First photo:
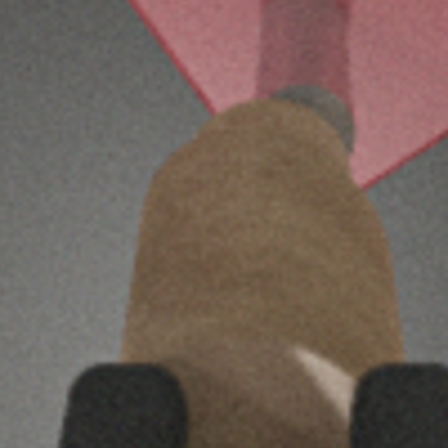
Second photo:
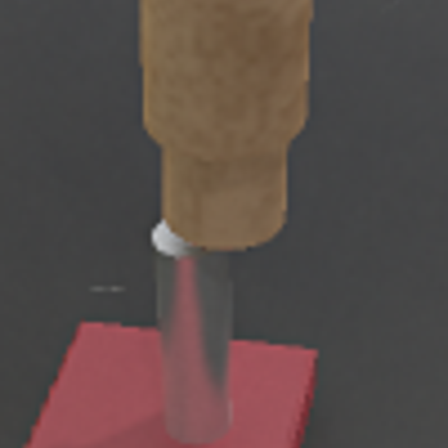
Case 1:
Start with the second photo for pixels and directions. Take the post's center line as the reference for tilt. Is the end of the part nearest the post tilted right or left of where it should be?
left
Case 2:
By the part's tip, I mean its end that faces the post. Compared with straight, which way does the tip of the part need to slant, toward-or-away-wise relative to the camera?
Away from the camera
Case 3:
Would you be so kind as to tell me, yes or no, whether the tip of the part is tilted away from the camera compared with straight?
No
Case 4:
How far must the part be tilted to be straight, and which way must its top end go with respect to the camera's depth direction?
2.7 degrees, top end toward the camera
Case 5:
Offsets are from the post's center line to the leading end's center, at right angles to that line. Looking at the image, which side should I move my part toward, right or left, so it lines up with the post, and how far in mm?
Left, 4.4 mm
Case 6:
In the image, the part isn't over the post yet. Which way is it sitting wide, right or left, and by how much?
Right, 4.4 mm
